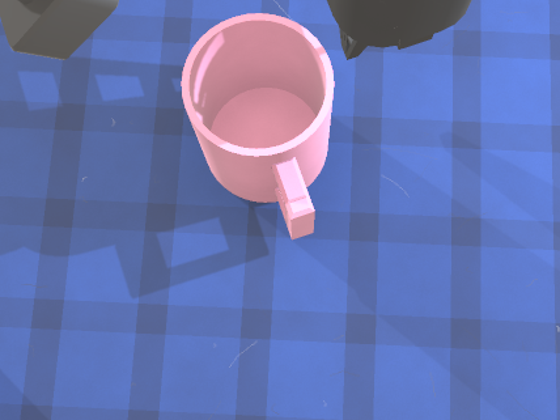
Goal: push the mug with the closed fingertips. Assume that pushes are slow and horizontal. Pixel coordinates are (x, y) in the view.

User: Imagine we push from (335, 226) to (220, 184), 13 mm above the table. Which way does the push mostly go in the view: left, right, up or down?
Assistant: left

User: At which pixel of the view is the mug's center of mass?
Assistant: (266, 130)

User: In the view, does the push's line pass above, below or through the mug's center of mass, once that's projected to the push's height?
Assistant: Below it

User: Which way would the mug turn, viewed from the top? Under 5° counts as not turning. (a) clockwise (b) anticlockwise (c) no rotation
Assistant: a
